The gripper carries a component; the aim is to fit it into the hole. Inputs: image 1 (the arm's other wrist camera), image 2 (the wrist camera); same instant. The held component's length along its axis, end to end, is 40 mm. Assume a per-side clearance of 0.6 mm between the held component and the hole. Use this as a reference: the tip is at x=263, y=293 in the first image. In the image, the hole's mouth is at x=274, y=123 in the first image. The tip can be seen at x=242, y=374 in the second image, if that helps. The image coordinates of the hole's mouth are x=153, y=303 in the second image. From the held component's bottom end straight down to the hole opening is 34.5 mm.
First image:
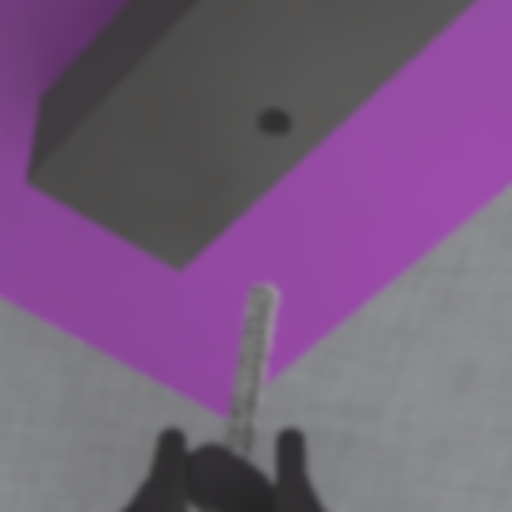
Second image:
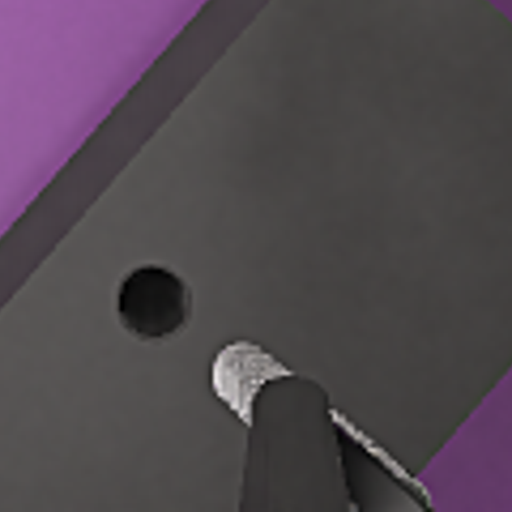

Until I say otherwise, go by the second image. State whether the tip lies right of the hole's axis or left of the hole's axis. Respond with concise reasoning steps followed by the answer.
Tip at x=242, y=374, hole at x=153, y=303
Gap along the axis ≈ 34.5 mm
Pushed straight in, it lands at x=173, y=269
Its miss has a component of 20.5 px right
Scale that way ≈ 13.39 px/mm
Offset = 20.5 / 13.39 = 1.5 mm
So: Right
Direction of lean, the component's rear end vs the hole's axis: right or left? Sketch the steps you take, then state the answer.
Tip at x=242, y=374
20 mm back along its center line: x=336, y=458
If it were straight, that would be at x=296, y=457
The difference has a component of 40.7 px right
At about 18.43 px/mm, that's 40.7 / 18.43 = 2.2 mm
Its rear end leans asin(2.2 / 20) = 6° that way, so its tip points left
So: Right
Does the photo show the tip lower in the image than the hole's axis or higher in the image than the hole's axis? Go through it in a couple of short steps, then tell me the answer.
Tip at x=242, y=374, hole at x=153, y=303
Gap along the axis ≈ 34.5 mm
Pushed straight in, it lands at x=173, y=269
Its miss has a component of 34.0 px up in the image
Scale that way ≈ 13.59 px/mm
Offset = 34.0 / 13.59 = 2.5 mm
So: Higher
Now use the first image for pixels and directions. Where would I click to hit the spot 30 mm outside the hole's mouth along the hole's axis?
x=274, y=257
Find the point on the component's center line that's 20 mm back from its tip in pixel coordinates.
x=245, y=400
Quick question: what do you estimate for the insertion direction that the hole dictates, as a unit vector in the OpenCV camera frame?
[0.00, -0.69, 0.73]
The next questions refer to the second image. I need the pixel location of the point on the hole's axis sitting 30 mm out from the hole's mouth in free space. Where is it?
x=208, y=397
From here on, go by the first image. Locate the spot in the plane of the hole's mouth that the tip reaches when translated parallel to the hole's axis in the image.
x=264, y=136
